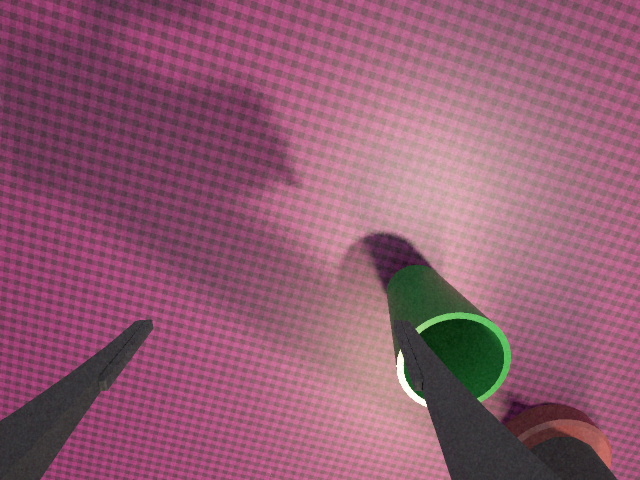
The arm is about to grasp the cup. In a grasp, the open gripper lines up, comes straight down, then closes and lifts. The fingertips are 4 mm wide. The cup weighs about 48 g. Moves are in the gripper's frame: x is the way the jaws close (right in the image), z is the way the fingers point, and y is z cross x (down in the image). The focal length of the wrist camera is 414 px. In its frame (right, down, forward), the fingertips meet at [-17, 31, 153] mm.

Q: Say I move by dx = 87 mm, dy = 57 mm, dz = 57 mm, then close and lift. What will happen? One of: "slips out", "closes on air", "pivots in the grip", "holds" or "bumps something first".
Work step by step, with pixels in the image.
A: Open fingertips: [365, 365] and [528, 365]
Their height above the table: 87 mm
Way in: clear.
The fingers overlap it by 4 mm from their tips.
Width at the pads: 59 mm
Once gripped, the pads press on it about 10° from head-on.
Weight: about 48 g
Center of mass: [430, 320], 4 mm horizontally from the middle of where it's gripped
The pads can hold that.
Answer: holds

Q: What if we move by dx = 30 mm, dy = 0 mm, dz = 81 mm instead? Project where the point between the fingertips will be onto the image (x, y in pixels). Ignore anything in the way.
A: [341, 251]

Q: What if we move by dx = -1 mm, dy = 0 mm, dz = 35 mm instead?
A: [279, 285]

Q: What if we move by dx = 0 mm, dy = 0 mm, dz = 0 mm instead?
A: [273, 323]

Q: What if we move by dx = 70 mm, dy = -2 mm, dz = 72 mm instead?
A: [417, 253]
